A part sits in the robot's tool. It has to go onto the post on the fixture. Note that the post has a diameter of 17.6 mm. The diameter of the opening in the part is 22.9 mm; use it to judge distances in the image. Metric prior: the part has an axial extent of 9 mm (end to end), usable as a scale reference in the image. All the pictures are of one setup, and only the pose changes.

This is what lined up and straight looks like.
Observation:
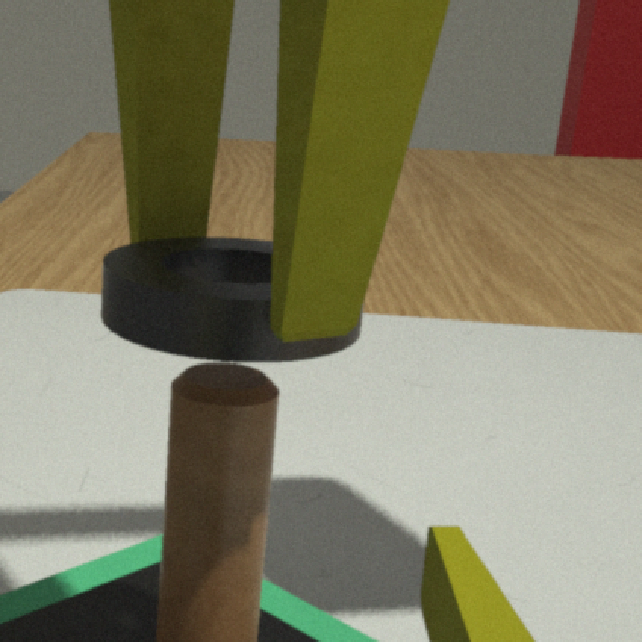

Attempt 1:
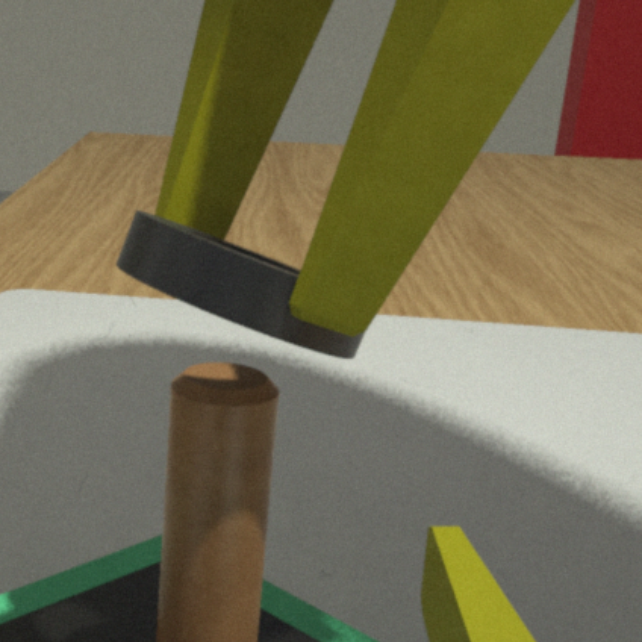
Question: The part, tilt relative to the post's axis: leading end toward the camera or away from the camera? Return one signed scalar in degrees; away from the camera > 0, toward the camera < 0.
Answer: -11
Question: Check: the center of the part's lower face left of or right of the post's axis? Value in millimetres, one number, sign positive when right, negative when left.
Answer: 0.6
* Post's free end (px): (225, 375)

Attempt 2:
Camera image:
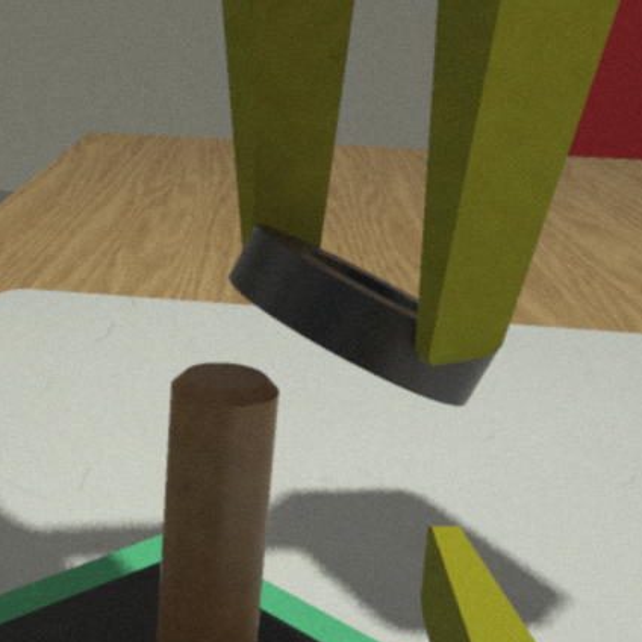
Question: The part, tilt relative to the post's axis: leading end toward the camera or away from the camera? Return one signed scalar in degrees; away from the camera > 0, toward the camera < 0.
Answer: -7
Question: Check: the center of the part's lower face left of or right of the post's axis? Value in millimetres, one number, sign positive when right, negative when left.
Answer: 18.1
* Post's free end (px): (225, 375)

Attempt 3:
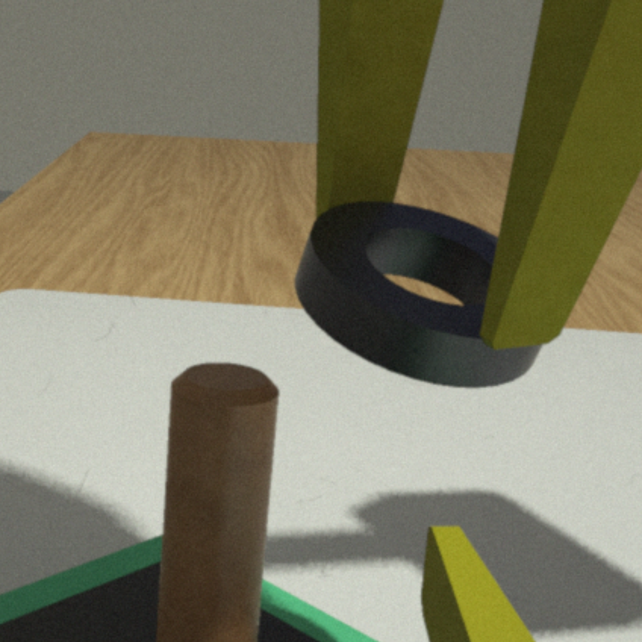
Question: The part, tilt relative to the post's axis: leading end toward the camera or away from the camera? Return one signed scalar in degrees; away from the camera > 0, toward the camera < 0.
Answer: 15
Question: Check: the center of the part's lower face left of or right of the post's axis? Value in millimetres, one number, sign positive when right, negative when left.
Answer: 29.3
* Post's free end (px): (225, 375)

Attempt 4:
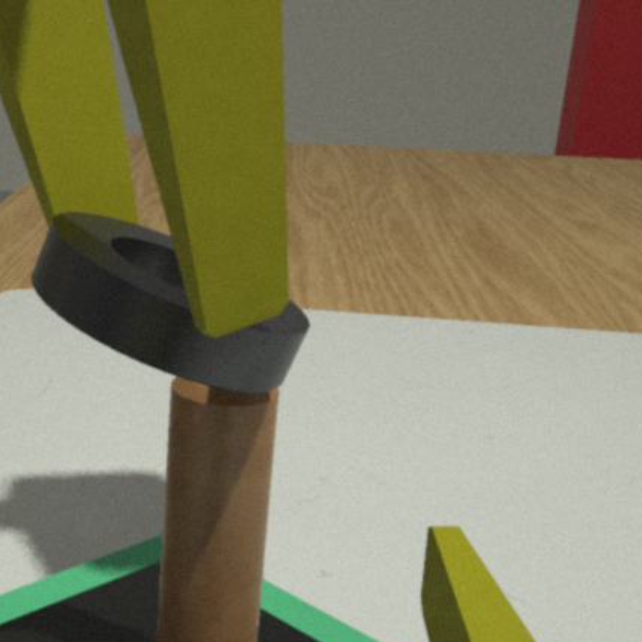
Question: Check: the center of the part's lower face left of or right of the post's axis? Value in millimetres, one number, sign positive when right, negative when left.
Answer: -11.0
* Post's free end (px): (225, 375)

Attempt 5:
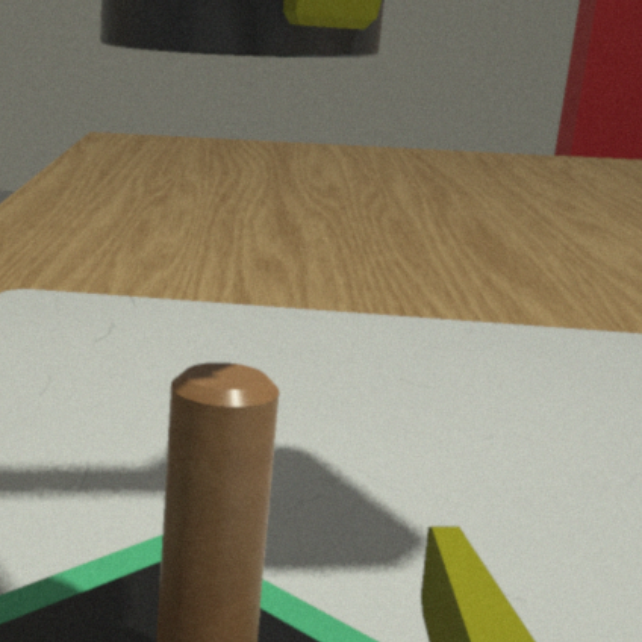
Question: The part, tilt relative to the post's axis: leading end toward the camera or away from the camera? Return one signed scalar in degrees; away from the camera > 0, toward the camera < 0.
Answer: 0
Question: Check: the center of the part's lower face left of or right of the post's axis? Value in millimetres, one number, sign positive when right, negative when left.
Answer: -1.7
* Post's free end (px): (225, 375)

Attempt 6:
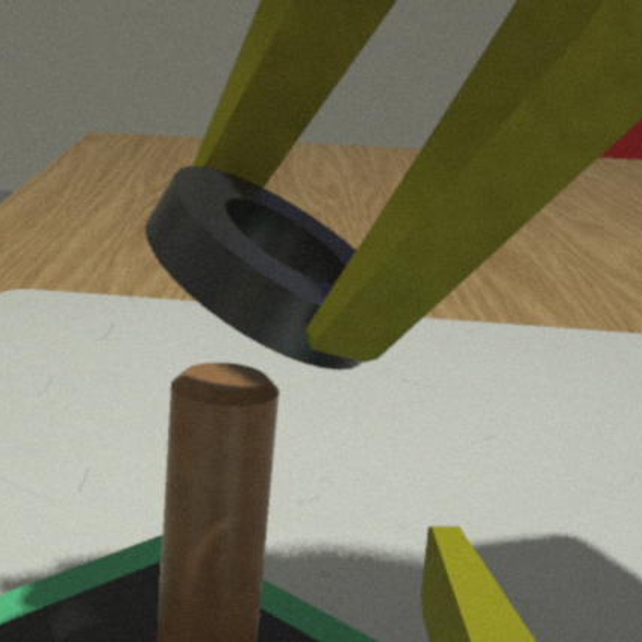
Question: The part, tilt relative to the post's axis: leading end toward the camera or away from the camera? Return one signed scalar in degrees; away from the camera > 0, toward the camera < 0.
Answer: 8
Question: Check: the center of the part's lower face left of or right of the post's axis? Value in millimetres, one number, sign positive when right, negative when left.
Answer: 3.8
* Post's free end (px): (225, 375)
